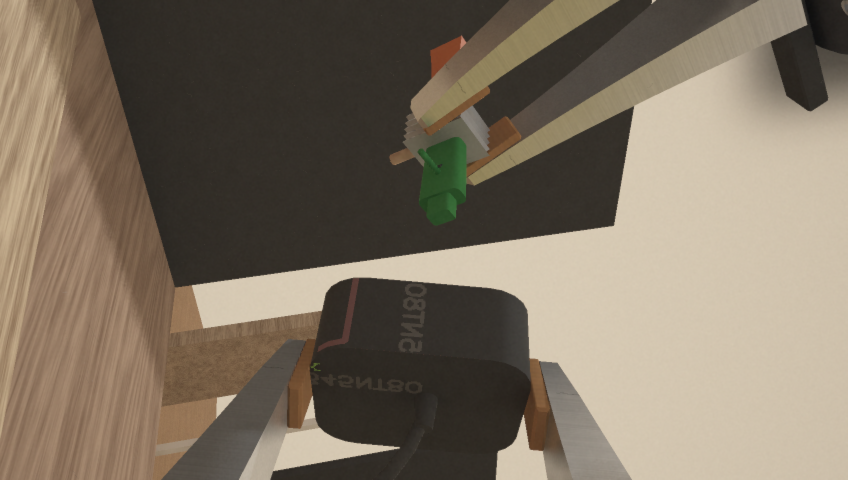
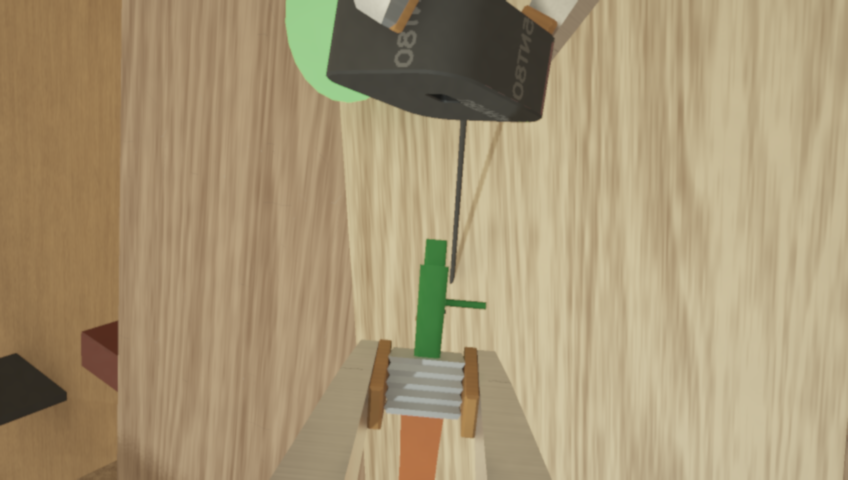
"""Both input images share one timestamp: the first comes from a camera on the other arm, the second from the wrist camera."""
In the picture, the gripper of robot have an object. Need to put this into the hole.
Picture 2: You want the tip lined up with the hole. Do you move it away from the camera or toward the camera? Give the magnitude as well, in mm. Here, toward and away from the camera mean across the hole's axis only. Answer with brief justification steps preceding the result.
Picture 2: tip at (436, 240), hole at (443, 98)
Picture 1: tip at (441, 217), hole at (431, 327)
Let g be the gap along the axis, d the offset away from picture 2's camera, and s the offset to the right in picture 2
s ≈ 3.0 mm
In picture 2 it looks 26.1 mm out along the axis: 0.98 g + 0.19 d = 26.1
In picture 1 it looks 0.2 mm across the axis (right is positive): -0.82 d - 0.57 s = 0.2
Solving: g = 27.1 mm, d = -2.3 mm
So: Away, 2.3 mm
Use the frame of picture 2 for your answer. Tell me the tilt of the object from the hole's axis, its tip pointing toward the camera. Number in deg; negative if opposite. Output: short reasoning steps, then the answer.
Tip at (436, 240)
30 mm back along its center line: (423, 400)
If it were straight, that would be at (411, 397)
The difference has a component of 1.9 px toward the camera
At about 1.23 px/mm, that's 1.9 / 1.23 = 1.5 mm
Its back end leans asin(1.5 / 30) = 3° that way, so its tip points away from the camera
So: -3
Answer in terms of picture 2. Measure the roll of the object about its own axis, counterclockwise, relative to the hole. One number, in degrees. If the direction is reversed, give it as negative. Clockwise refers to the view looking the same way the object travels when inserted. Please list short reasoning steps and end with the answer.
Across its tip, its midline runs from (426, 239) to (447, 240)
Matched to the hole, that would run from (427, 239) to (445, 240)
So it's rolled about 34° clockwise
So: -34
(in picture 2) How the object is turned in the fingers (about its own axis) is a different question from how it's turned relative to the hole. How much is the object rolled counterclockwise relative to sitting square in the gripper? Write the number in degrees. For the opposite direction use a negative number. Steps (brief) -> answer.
Across its tip, its midline runs from (426, 239) to (447, 240)
Square in the fingers, that would run from (426, 239) to (447, 240)
So it's rolled about 0°
So: 0
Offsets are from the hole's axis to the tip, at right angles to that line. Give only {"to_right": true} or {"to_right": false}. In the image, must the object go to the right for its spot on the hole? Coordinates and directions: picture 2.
{"to_right": false}
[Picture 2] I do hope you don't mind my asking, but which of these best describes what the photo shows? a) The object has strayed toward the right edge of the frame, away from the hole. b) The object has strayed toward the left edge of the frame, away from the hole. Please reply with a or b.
a
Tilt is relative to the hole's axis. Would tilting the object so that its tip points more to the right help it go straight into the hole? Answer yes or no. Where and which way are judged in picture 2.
yes
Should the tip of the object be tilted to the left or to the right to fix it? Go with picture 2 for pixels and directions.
The tip should be tilted to the right.
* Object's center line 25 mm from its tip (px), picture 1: (446, 138)
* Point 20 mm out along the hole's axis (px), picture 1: (437, 252)
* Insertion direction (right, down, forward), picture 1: [-0.08, 0.72, -0.69]
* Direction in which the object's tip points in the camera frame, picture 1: [-0.08, 0.78, -0.63]
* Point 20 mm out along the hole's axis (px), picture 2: (426, 201)
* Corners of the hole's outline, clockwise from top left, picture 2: (423, 94), (443, 94), (461, 102), (442, 102)
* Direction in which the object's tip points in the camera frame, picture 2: [0.08, -1.00, 0.05]
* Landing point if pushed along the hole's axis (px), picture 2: (459, 98)
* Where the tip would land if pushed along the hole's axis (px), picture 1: (433, 315)
